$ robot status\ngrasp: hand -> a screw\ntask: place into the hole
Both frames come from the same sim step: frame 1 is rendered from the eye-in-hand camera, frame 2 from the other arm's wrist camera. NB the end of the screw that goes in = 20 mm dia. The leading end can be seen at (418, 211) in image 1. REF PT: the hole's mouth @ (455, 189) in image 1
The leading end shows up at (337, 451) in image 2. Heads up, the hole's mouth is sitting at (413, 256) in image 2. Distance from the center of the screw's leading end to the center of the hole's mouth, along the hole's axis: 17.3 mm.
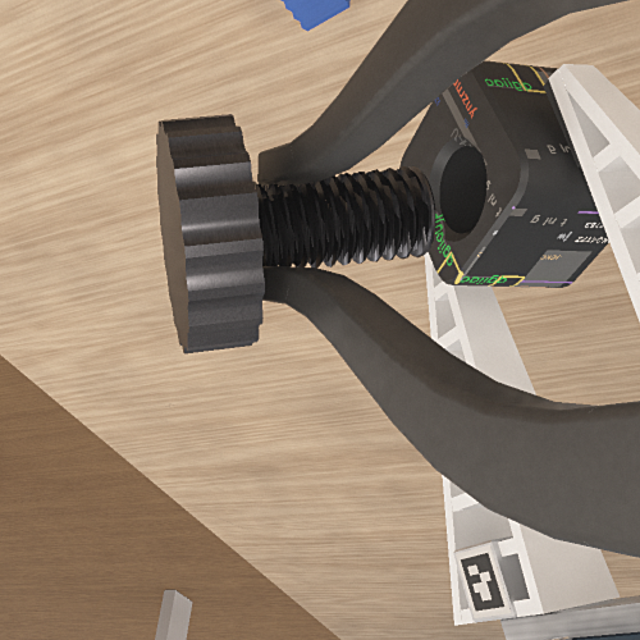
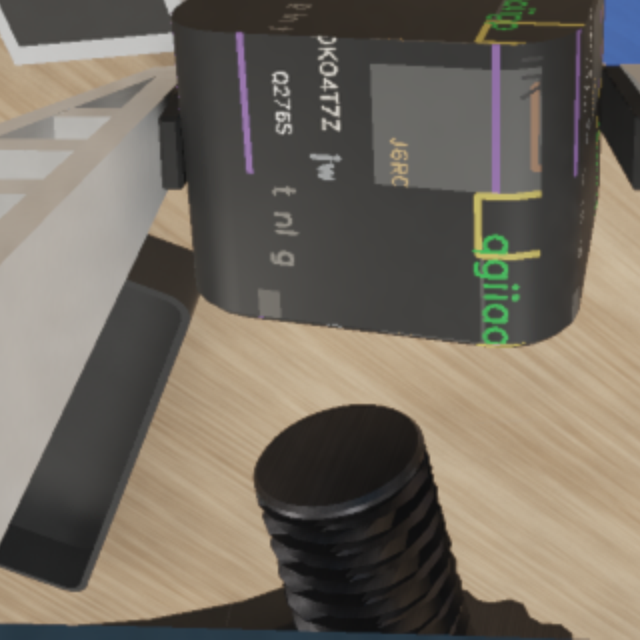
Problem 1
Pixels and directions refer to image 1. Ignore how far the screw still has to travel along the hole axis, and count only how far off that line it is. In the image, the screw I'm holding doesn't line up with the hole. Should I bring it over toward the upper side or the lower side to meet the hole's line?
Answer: upper
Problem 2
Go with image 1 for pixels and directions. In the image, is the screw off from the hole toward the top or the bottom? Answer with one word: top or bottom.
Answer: bottom
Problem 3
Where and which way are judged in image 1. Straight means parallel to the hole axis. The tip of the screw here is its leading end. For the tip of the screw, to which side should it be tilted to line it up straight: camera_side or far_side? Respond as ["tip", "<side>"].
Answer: ["tip", "far_side"]
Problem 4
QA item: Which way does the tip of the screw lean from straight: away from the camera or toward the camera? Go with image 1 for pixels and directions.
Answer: The tip leans 7° toward the camera.
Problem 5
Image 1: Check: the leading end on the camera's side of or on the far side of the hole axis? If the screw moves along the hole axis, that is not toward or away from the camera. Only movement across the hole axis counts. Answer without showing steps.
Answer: Camera's side
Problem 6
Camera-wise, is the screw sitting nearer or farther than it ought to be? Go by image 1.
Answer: nearer
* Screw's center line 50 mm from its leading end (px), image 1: (186, 235)
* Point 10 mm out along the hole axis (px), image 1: (417, 187)
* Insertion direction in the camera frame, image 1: [0.96, 0.03, 0.26]
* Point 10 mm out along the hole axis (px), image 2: (415, 332)
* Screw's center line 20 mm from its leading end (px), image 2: (377, 603)
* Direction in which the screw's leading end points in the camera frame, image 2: [-0.23, -0.94, -0.24]
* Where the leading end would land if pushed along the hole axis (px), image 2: (329, 312)
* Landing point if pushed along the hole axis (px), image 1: (489, 214)
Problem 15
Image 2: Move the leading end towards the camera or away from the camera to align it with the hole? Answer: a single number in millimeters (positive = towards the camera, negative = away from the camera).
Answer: -11.5
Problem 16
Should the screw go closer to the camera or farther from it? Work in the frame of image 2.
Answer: Farther
